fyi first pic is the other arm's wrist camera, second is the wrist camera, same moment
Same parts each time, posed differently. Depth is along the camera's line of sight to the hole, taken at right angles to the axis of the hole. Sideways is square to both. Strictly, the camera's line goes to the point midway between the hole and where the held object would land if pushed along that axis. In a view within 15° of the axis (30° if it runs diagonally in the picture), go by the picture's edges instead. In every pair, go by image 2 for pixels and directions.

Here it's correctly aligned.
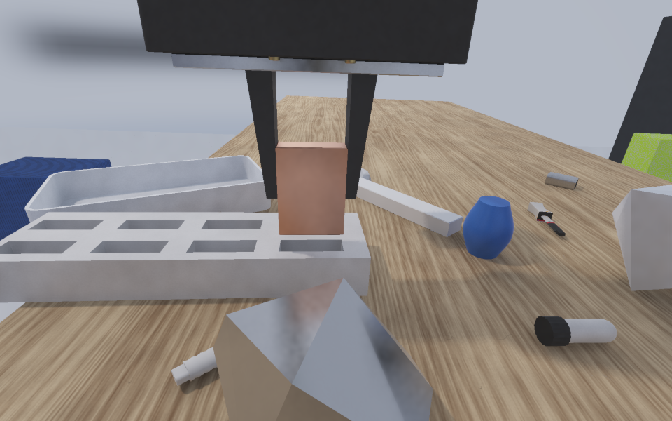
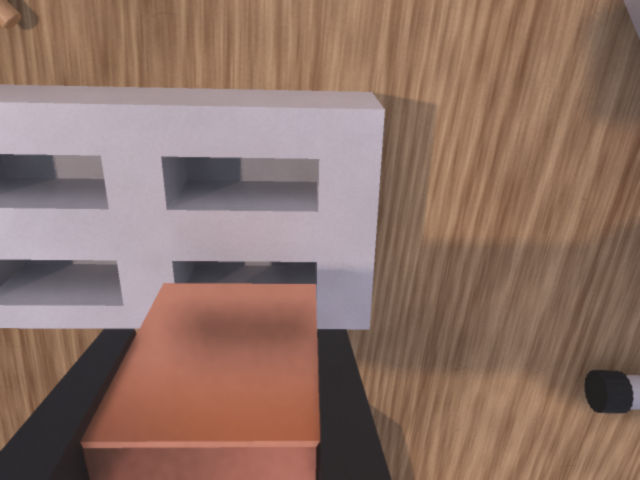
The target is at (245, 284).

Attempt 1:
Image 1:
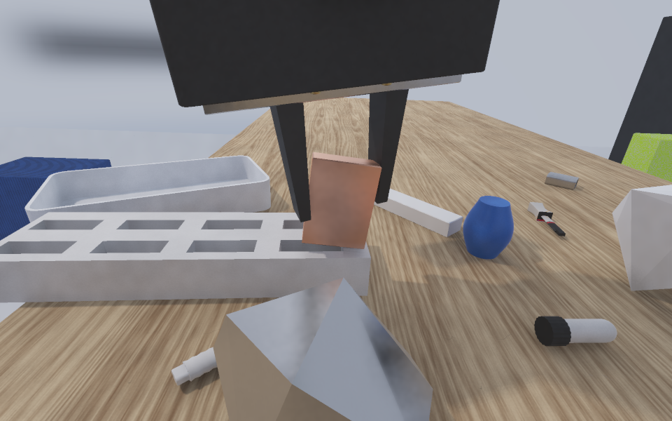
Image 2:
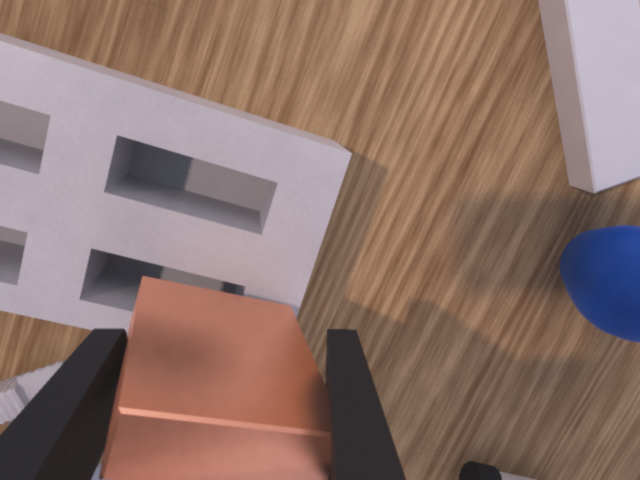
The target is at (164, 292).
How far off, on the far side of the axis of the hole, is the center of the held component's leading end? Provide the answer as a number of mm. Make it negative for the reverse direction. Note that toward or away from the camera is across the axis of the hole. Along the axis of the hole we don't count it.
1.0

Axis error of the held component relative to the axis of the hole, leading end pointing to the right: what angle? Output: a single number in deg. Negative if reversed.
-7

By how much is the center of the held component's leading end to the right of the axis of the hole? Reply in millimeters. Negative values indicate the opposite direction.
13.0

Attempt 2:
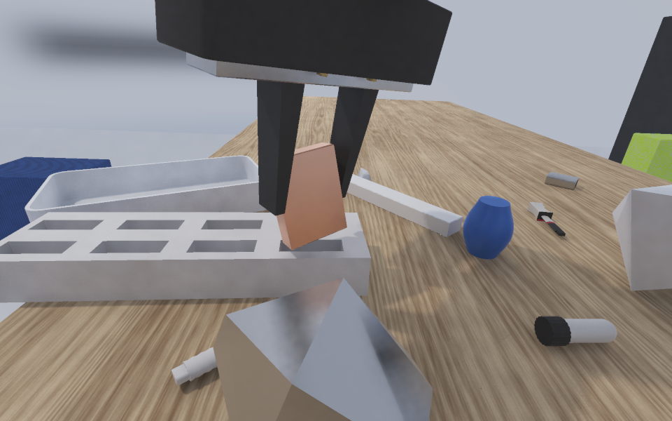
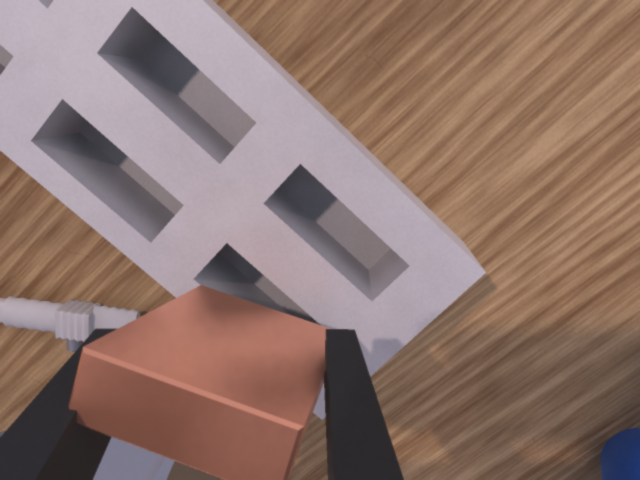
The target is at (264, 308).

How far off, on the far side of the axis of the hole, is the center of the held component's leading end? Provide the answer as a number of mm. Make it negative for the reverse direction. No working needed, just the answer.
2.4

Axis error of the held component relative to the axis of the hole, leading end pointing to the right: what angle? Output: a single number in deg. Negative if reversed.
9

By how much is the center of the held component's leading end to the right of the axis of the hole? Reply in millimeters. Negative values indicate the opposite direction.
1.7

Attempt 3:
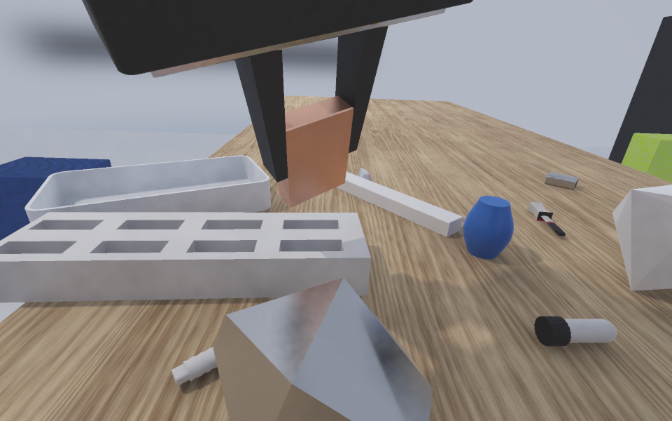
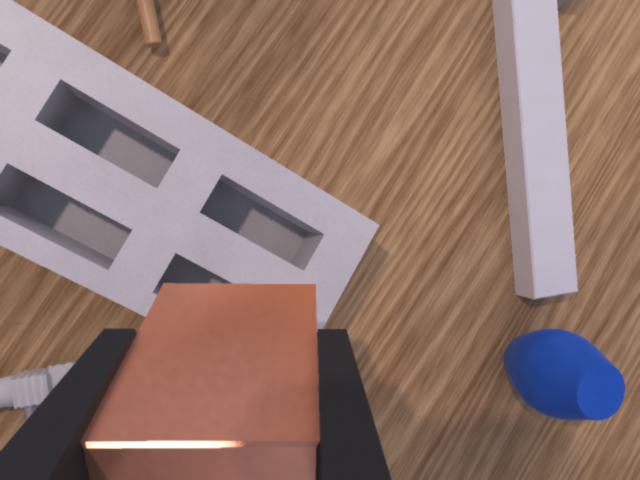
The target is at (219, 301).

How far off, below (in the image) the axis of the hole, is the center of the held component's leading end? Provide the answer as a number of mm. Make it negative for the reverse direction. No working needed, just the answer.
-4.9

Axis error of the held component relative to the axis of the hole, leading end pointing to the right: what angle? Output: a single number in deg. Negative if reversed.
12

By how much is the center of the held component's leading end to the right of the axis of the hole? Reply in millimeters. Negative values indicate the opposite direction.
3.5
